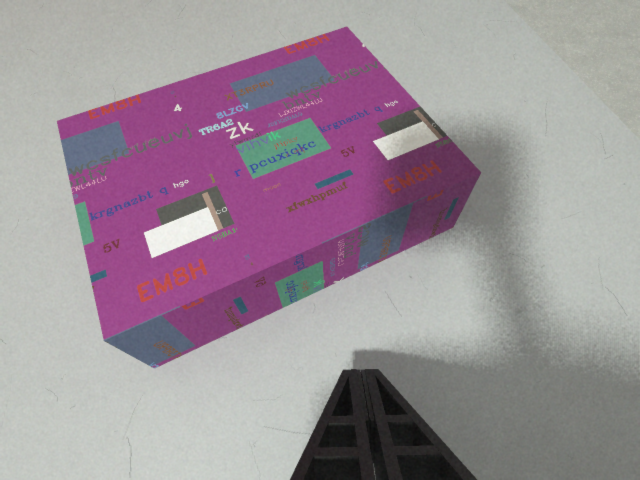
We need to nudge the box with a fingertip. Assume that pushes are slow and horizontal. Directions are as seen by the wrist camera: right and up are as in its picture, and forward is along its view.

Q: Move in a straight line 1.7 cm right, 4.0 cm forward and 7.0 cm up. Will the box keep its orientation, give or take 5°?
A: No

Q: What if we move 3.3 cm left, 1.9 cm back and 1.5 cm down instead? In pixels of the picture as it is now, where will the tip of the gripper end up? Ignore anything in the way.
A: (251, 466)
